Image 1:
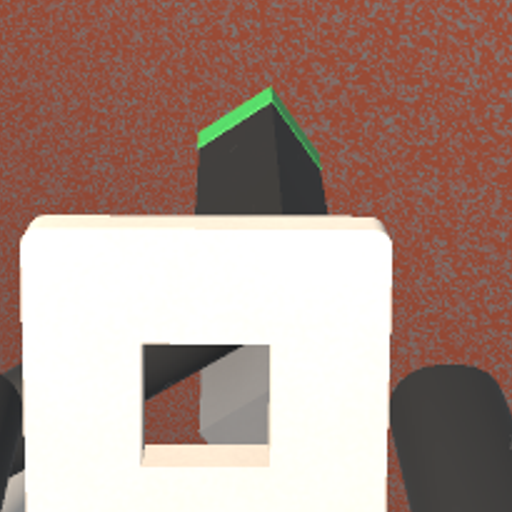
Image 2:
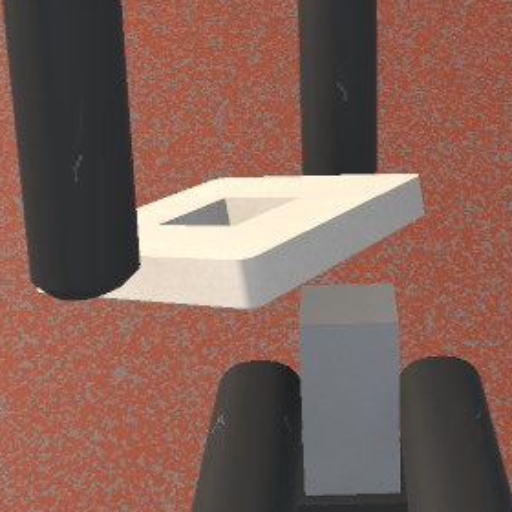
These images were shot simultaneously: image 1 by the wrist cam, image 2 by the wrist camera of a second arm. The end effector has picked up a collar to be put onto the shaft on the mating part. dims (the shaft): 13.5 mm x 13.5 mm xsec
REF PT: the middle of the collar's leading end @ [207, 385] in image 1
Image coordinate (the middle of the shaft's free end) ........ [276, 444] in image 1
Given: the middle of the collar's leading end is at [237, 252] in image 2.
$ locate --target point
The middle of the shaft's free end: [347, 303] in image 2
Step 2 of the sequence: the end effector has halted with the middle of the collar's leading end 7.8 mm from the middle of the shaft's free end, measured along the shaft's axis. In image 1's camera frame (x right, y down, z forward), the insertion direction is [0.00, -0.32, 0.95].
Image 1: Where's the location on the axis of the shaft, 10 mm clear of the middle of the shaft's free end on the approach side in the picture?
[279, 493]
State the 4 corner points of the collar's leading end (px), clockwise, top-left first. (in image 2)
[32, 293], [224, 212], [429, 213], [256, 311]
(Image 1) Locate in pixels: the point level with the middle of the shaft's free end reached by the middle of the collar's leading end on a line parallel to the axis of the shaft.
[208, 351]
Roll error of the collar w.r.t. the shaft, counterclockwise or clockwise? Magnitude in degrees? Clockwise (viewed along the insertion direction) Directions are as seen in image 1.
Clockwise, 35°
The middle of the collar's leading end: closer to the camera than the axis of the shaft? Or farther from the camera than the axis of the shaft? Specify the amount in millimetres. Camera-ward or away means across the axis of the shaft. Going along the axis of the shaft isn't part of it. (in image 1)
Closer, 13.0 mm
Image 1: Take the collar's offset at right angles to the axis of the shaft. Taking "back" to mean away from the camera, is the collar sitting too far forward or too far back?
too far forward
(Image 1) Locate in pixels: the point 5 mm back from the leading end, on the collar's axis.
[206, 402]
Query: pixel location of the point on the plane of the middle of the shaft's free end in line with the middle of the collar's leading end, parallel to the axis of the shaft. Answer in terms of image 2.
[240, 304]
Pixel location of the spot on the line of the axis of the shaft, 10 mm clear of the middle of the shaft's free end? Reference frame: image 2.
[346, 236]
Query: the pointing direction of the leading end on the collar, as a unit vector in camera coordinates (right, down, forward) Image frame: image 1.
[0.00, -0.17, 0.99]
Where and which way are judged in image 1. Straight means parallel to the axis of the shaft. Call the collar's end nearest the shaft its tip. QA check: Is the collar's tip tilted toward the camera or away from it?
The tip is tilted 9° away from the camera.
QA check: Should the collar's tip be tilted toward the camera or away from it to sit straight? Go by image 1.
The tip should be tilted 9° toward the camera.
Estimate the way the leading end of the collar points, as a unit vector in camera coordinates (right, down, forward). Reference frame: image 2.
[0.16, 0.97, 0.18]
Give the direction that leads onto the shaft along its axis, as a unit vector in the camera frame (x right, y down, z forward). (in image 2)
[0.02, 0.96, 0.27]
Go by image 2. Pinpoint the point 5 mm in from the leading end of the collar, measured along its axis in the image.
[230, 218]
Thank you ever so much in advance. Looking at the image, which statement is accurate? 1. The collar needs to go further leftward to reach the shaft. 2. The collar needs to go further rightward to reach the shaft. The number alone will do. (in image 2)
2
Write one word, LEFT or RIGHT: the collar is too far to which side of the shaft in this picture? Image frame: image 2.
LEFT
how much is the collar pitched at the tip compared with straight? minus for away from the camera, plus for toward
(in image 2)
+6°
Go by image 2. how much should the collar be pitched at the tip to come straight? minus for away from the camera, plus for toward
-6°
